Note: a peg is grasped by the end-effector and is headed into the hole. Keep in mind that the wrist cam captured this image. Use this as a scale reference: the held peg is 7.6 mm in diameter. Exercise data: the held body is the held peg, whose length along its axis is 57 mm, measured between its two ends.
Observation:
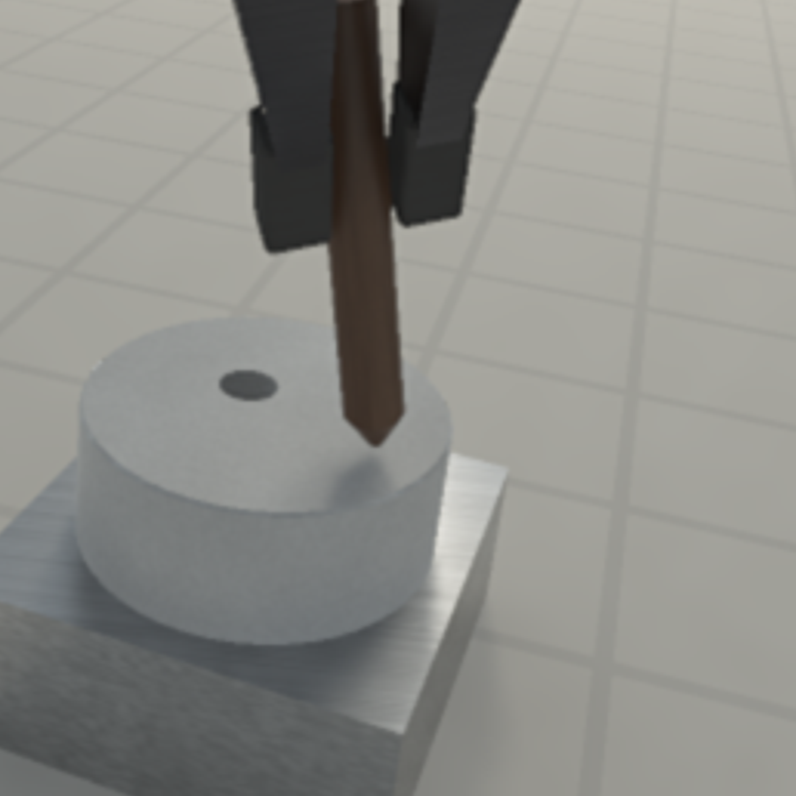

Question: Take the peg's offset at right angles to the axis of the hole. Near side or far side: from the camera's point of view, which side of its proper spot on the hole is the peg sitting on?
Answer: Near side
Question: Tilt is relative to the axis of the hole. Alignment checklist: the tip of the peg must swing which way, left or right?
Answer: left
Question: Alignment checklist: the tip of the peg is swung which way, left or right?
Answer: right
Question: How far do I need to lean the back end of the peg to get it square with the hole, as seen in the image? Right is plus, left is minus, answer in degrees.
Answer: 10°
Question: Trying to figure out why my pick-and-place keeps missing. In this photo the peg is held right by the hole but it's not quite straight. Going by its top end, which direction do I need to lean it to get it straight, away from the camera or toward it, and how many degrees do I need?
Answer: Away from the camera, 4°
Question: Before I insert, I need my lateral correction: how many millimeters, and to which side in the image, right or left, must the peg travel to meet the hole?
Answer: 17 mm, left
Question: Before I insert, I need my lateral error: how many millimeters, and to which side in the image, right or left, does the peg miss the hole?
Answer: 17 mm, right
